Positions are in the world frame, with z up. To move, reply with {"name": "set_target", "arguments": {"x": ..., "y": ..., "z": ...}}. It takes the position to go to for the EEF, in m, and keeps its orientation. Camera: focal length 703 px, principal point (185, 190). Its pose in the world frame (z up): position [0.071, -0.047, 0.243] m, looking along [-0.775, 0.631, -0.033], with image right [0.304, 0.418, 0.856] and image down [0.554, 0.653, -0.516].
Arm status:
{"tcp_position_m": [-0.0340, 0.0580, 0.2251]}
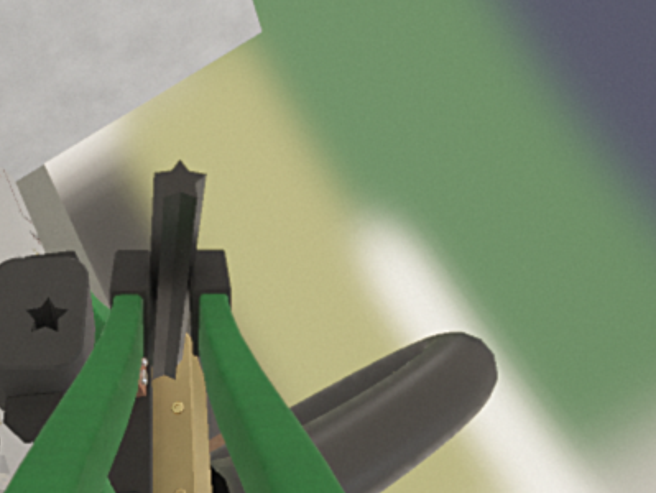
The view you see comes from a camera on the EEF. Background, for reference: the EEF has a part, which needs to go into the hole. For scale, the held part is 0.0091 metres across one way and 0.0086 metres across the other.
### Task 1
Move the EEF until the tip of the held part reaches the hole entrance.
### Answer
{"name": "set_target", "arguments": {"x": -0.0573, "y": 0.0451, "z": 0.2035}}

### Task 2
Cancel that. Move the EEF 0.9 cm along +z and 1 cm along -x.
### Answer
{"name": "set_target", "arguments": {"x": -0.0440, "y": 0.0580, "z": 0.2341}}
